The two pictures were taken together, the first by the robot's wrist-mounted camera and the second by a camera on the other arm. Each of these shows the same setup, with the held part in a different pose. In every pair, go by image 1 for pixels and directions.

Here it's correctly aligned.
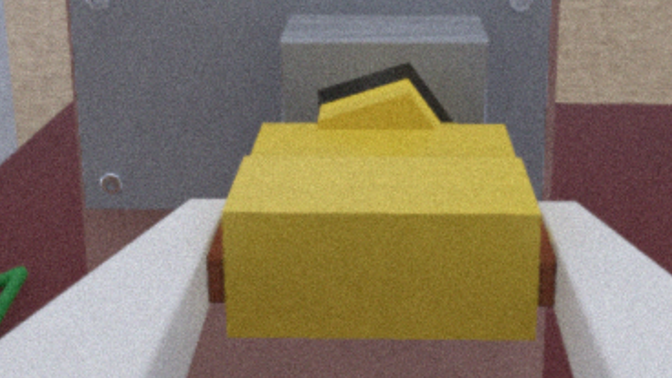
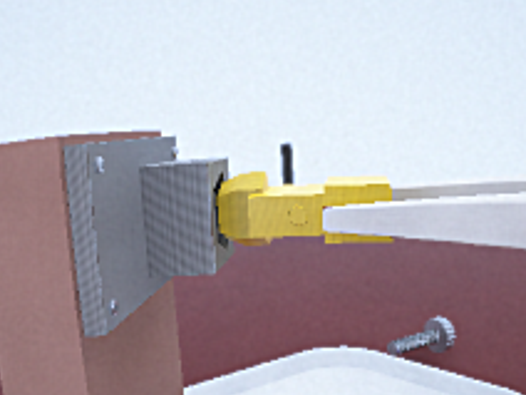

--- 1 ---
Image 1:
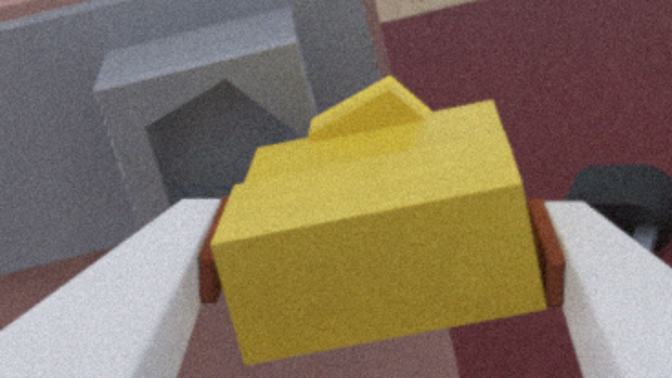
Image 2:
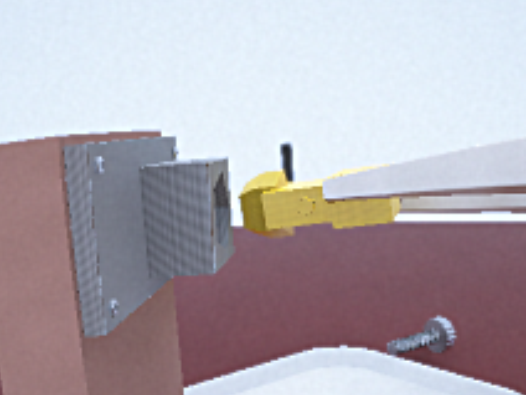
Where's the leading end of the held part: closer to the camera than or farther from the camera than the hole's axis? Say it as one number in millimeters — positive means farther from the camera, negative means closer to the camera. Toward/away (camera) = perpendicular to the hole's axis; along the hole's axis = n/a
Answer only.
0
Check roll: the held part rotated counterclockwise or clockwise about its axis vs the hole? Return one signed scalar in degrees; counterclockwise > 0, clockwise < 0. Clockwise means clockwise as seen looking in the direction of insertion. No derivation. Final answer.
0
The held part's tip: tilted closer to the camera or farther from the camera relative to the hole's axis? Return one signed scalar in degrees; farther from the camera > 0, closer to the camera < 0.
5
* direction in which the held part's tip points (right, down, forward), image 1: [0.03, -0.26, 0.97]
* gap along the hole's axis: 4 mm
